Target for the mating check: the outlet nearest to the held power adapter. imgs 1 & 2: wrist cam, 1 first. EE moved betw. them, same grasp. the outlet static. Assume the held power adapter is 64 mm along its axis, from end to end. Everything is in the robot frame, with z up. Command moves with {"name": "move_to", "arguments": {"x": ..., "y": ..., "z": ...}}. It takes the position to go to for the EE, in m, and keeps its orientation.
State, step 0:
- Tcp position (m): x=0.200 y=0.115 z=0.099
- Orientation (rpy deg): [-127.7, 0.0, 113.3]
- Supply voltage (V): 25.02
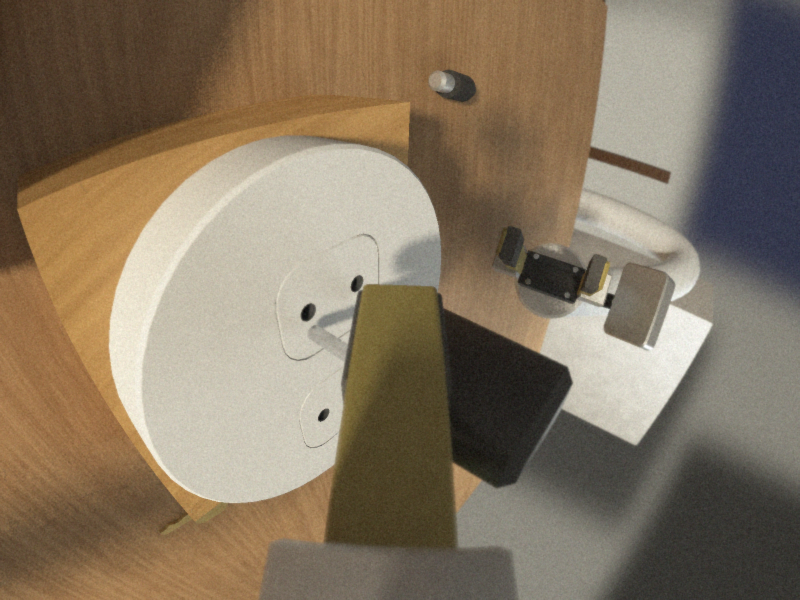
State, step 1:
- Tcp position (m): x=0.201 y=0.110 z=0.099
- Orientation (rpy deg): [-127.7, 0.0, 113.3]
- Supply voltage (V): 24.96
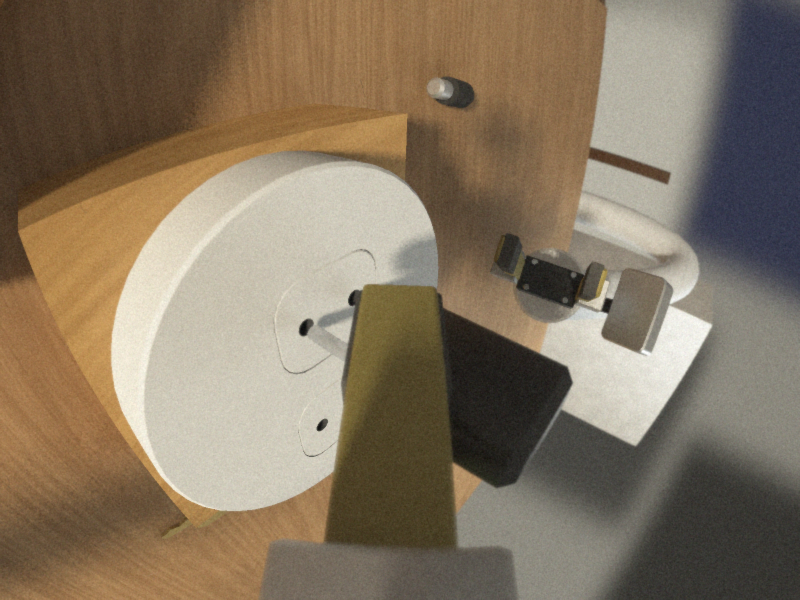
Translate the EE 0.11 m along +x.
{"name": "move_to", "arguments": {"x": 0.311, "y": 0.110, "z": 0.099}}

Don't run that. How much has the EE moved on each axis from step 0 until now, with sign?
x=0.001 y=-0.005 z=0.000
